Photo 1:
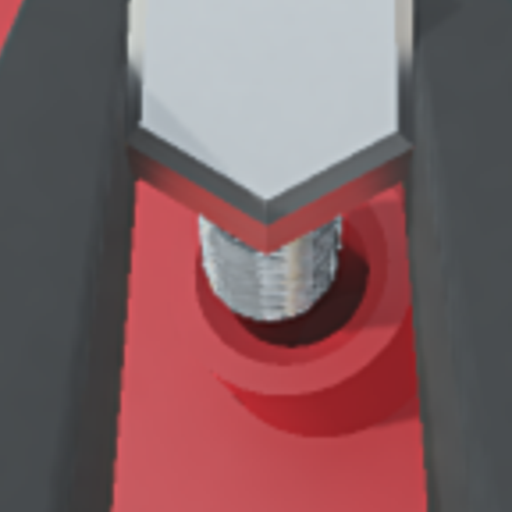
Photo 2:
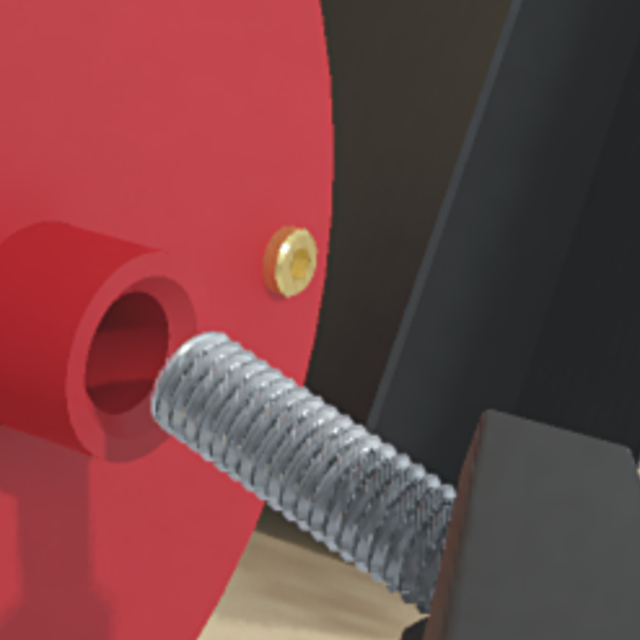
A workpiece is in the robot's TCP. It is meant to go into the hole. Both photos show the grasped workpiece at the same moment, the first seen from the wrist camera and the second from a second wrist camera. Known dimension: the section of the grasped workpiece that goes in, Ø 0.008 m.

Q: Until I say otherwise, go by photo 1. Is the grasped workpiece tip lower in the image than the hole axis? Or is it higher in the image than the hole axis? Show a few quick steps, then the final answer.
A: Leading end at (270, 255), hole at (290, 266)
Gap along the axis ≈ 4.9 mm
Pushed straight in, it lands at (289, 281)
Its miss has a component of 14.7 px toward the bottom of the picture
Scale that way ≈ 15.9 px/mm
Offset = 14.7 / 15.9 = 0.9 mm
Answer: lower
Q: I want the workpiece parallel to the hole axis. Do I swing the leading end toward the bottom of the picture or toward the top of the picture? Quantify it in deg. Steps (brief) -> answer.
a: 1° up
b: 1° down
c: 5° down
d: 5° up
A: Leading end at (270, 255)
30 mm back along its center line: (270, 91)
If it were straight, that would be at (111, 46)
The difference has a component of 51.7 px toward the bottom of the picture
At about 20.04 px/mm, that's 51.7 / 20.04 = 2.6 mm
Its tail end leans asin(2.6 / 30) = 5° that way, so its leading end points toward the top of the picture
Answer: c
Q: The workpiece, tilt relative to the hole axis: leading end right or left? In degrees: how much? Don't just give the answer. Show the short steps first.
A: Leading end at (270, 255)
30 mm back along its center line: (270, 91)
If it were straight, that would be at (111, 46)
The difference has a component of 154.5 px right
At about 21.09 px/mm, that's 154.5 / 21.09 = 7.3 mm
Its tail end leans asin(7.3 / 30) = 14° that way, so its leading end points left
Answer: left, 14°
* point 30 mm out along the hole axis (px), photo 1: (144, 70)
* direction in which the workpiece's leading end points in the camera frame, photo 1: [0.00, 0.44, 0.90]
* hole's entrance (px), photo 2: (143, 358)
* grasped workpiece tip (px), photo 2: (189, 378)
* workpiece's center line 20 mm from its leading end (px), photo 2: (406, 529)
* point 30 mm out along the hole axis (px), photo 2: (511, 473)
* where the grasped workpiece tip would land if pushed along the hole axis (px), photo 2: (135, 361)
